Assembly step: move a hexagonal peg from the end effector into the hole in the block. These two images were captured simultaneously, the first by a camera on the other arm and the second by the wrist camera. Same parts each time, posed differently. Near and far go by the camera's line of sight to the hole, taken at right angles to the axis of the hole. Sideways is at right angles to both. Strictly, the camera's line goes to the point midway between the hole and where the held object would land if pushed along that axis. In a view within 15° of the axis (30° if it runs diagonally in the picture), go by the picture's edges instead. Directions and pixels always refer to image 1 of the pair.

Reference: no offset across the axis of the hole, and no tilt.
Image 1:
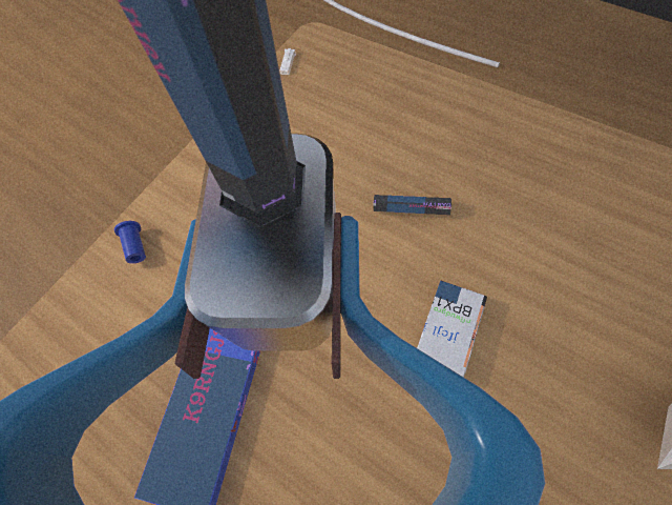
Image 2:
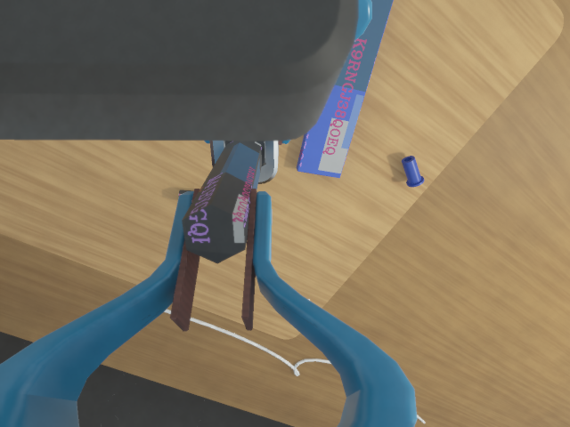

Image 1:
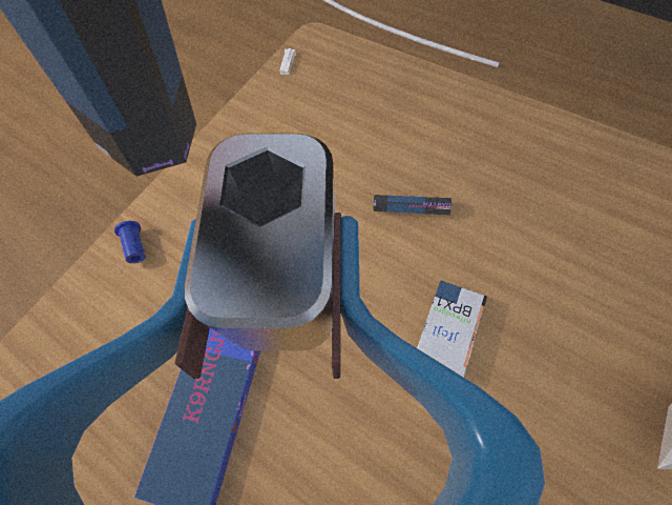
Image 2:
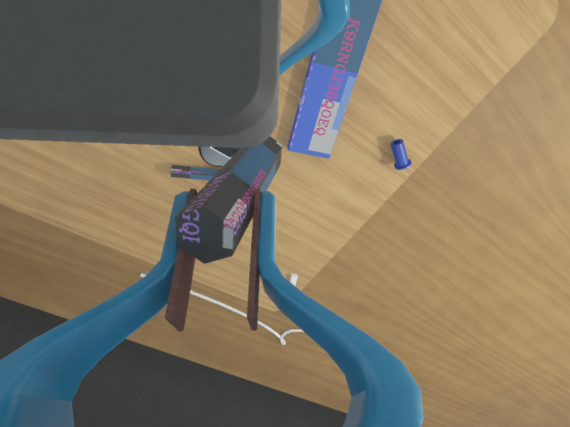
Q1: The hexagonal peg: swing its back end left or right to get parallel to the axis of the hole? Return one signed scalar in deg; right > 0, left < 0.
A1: -7

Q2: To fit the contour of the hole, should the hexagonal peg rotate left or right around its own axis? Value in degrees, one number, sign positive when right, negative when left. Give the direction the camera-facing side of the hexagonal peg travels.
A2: 4
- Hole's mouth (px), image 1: x=263, y=184
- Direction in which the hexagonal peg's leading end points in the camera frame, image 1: [-0.17, 0.36, 0.92]

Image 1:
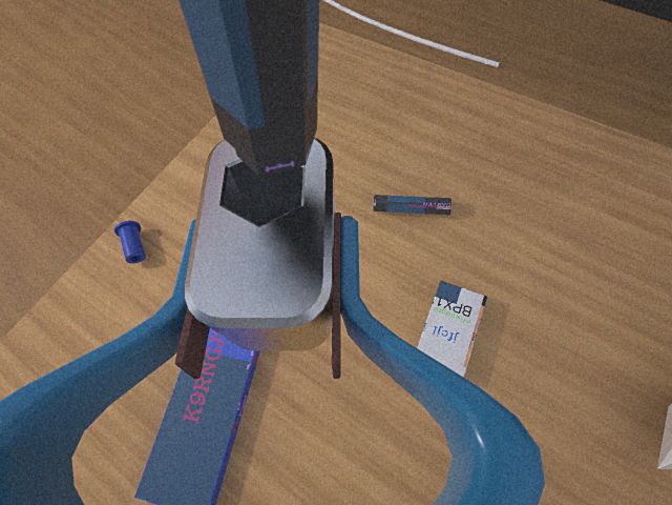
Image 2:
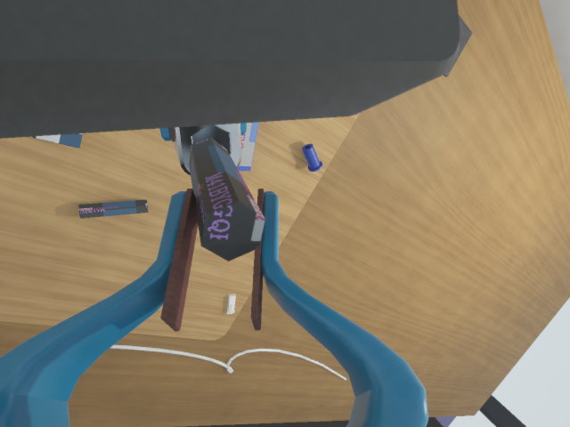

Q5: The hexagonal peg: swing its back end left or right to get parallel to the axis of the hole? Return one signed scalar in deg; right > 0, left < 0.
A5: -4

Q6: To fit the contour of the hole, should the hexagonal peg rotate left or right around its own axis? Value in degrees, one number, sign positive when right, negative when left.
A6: 13
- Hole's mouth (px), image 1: x=263, y=184
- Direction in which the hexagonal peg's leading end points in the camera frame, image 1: [-0.08, 0.39, 0.92]

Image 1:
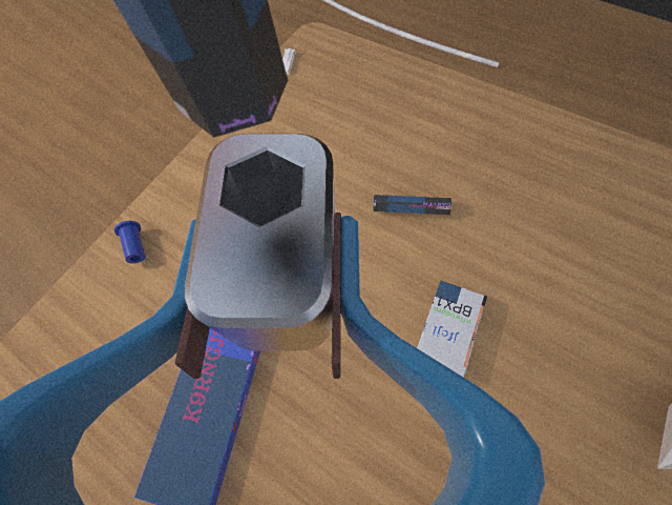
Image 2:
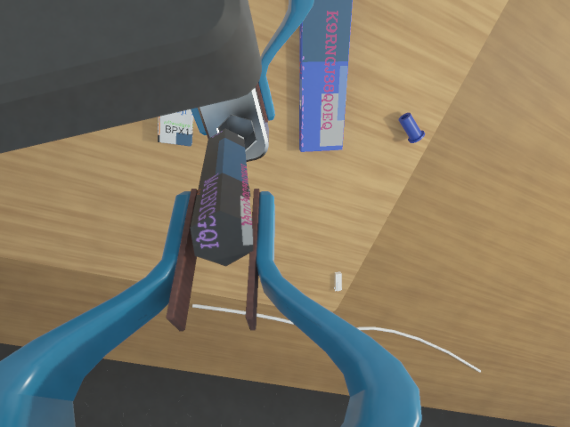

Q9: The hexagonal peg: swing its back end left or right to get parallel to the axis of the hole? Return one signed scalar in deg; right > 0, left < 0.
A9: 3

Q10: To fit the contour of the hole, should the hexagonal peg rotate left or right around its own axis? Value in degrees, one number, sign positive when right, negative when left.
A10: 13
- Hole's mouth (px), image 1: x=263, y=184
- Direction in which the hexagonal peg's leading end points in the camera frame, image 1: [0.09, 0.46, 0.88]

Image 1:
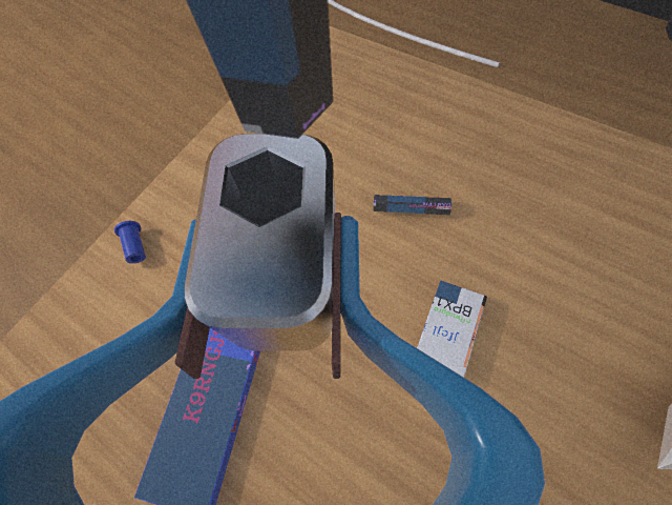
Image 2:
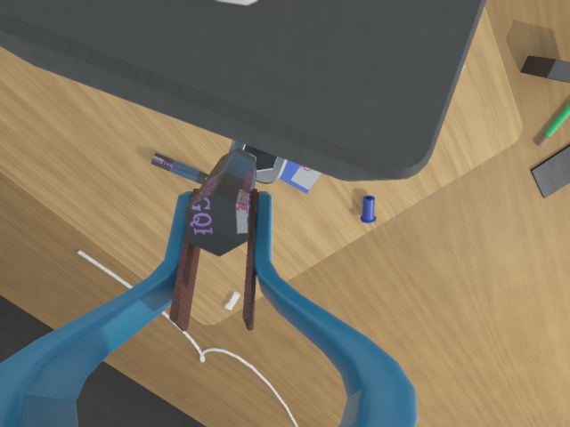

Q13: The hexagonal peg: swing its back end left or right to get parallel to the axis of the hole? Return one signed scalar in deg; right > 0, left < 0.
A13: 2

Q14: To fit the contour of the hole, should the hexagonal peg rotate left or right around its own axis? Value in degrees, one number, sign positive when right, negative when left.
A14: -21
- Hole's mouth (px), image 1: x=263, y=184
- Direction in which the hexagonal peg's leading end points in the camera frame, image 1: [0.00, 0.28, 0.96]

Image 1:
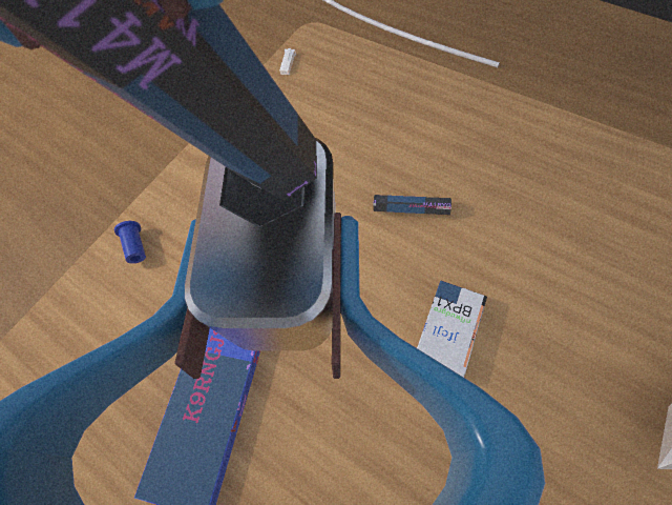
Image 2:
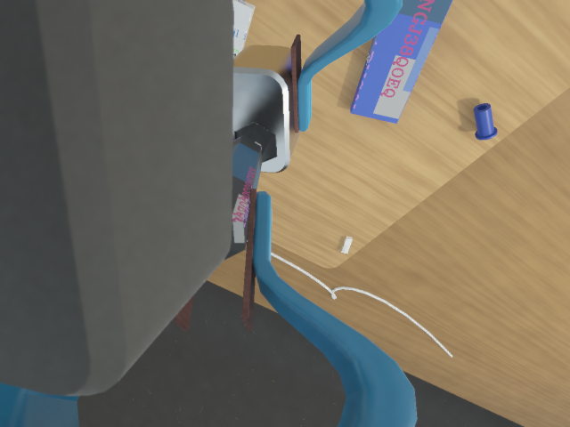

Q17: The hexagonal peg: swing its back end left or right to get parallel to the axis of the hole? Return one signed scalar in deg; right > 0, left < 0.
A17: 17

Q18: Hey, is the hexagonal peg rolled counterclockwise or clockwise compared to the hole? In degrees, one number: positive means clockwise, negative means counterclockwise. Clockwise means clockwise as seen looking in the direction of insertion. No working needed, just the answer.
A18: 0
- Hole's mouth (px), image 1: x=263, y=184
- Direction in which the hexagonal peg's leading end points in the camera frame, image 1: [0.22, 0.14, 0.97]
